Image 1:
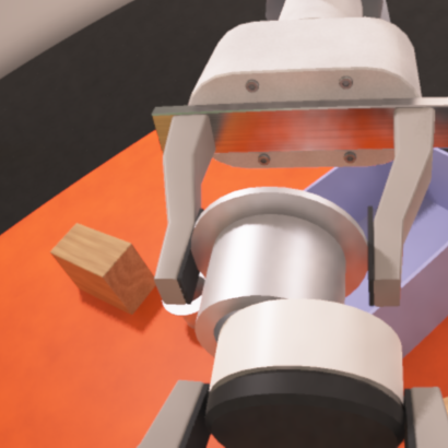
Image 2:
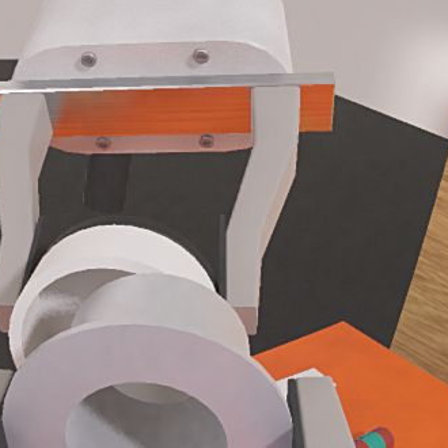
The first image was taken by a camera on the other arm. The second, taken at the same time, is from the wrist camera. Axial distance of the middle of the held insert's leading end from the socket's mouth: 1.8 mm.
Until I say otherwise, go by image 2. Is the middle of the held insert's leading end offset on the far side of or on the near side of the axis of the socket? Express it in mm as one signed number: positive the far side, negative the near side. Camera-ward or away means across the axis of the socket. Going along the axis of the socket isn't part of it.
-4
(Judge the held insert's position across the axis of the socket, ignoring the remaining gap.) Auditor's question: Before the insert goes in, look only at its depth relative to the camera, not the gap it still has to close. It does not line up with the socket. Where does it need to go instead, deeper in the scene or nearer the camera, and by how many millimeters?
Deeper in the scene, 4 mm
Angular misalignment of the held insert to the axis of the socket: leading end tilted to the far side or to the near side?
near side
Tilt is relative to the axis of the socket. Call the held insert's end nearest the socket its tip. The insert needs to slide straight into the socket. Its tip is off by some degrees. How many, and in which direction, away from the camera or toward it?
2 degrees, toward the camera.
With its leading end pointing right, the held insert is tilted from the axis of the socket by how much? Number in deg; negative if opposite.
-1
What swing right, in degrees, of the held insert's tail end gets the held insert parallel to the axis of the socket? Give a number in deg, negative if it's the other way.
-1
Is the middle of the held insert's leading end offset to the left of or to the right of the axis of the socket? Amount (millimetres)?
9 mm right
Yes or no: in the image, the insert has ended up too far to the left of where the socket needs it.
No
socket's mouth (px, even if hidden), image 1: [309, 350]
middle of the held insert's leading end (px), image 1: [269, 340]
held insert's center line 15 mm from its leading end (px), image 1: [274, 293]
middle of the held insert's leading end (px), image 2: [158, 351]
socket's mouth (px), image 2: [111, 351]
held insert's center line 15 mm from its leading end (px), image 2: [152, 396]
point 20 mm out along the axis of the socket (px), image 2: [95, 407]
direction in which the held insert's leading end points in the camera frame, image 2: [-0.03, -0.24, 0.97]
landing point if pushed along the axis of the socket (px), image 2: [159, 347]
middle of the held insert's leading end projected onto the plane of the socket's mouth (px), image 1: [268, 347]
